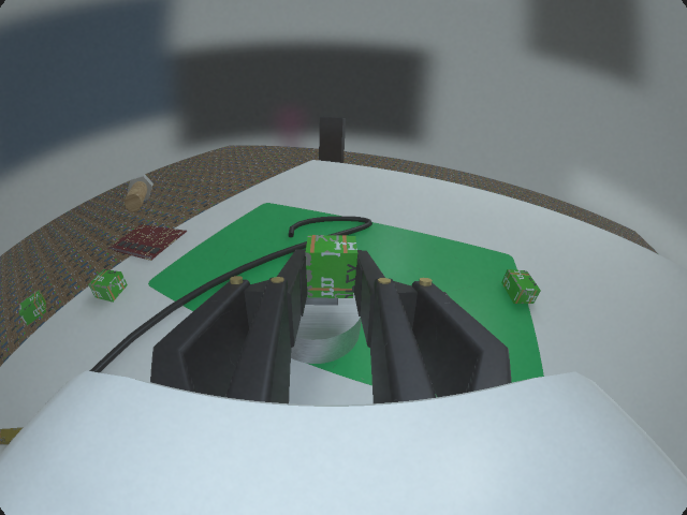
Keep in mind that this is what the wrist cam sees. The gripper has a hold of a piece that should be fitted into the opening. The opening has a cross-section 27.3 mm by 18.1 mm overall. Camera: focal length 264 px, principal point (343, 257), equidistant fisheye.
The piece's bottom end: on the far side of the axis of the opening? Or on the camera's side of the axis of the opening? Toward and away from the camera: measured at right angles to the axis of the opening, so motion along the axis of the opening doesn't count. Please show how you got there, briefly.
Lower end at (330, 288), opening at (316, 295)
Gap along the axis ≈ 15.0 mm
Pushed straight in, it lands at (330, 307)
Its miss has a component of 12.0 px towards the camera
Scale that way ≈ 1.09 px/mm
Offset = 12.0 / 1.09 = 11.0 mm
Answer: Camera's side

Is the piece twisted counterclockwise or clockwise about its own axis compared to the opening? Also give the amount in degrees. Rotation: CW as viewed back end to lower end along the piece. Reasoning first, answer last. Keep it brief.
Across its lower end, its midline runs from (308, 287) to (352, 288)
Matched to the opening, that would run from (308, 287) to (352, 288)
So it's rolled about 0°
Answer: 0°

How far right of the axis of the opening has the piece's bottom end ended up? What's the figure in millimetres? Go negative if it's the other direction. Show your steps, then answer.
Lower end at (330, 288), opening at (316, 295)
Gap along the axis ≈ 15.0 mm
Pushed straight in, it lands at (330, 307)
Its miss has a component of 13.8 px right
Scale that way ≈ 1.61 px/mm
Offset = 13.8 / 1.61 = 8.6 mm
Answer: 8.6

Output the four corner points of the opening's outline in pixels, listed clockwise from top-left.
(296, 285), (337, 286), (338, 305), (293, 304)

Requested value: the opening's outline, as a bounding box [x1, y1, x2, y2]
[293, 285, 338, 305]

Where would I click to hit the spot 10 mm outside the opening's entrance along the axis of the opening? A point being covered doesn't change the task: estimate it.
(316, 282)

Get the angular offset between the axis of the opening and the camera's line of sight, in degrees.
49°

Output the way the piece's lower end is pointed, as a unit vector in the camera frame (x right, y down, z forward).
[-0.05, 0.80, 0.59]
